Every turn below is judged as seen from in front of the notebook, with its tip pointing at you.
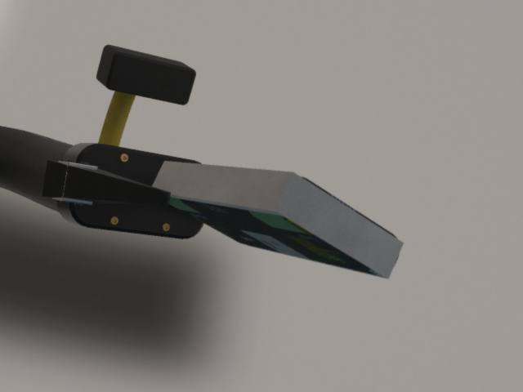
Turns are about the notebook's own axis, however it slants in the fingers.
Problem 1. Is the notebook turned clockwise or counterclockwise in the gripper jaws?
Clockwise

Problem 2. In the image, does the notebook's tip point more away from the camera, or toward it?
Toward
